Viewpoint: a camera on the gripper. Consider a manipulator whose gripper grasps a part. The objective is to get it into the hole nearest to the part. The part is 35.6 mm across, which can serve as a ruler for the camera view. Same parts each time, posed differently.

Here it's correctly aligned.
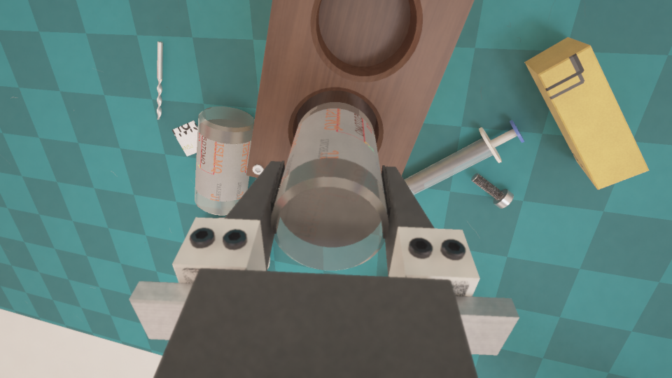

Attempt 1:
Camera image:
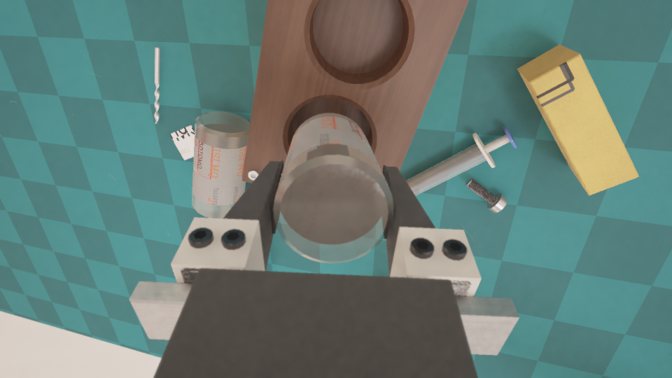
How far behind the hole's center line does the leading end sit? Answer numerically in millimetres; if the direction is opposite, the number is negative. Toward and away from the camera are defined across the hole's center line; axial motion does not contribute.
2.5

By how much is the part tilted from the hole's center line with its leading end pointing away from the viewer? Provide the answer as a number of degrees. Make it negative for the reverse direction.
10.0
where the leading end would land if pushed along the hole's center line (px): (329, 145)
